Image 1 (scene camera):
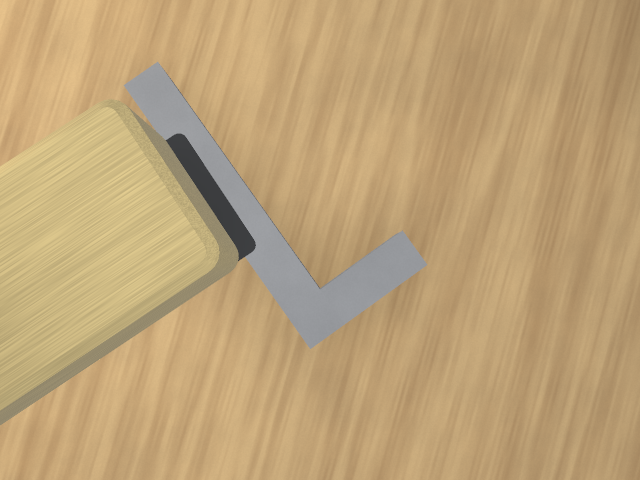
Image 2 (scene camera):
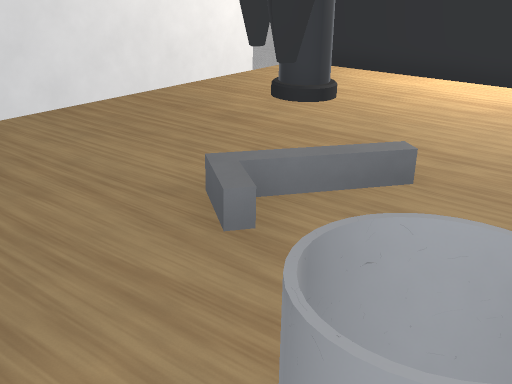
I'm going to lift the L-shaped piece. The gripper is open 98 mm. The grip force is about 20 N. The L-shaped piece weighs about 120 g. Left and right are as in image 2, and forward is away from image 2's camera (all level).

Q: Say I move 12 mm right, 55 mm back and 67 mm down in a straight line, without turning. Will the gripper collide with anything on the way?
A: No
